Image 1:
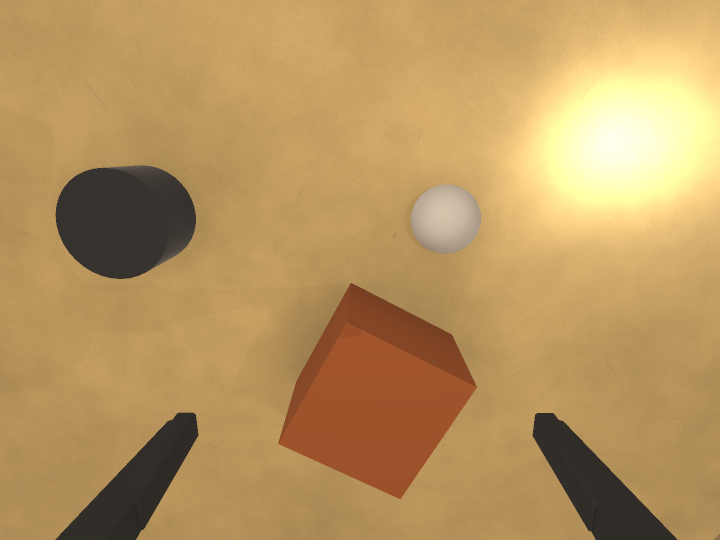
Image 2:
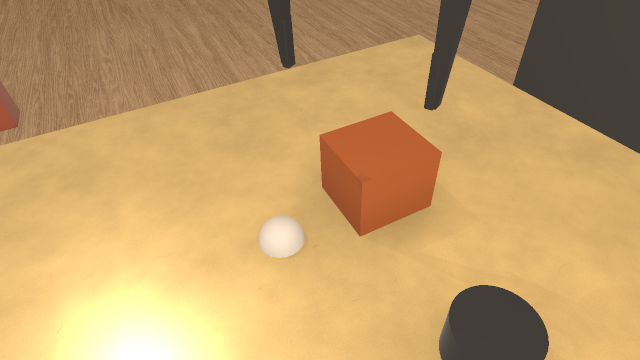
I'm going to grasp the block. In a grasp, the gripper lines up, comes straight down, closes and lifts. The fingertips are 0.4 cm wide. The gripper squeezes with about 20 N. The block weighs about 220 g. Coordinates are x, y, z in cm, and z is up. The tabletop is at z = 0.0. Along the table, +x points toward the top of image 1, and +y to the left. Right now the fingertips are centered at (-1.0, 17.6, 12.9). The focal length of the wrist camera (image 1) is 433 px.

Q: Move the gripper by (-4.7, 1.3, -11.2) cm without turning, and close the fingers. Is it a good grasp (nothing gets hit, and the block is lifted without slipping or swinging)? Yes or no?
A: No
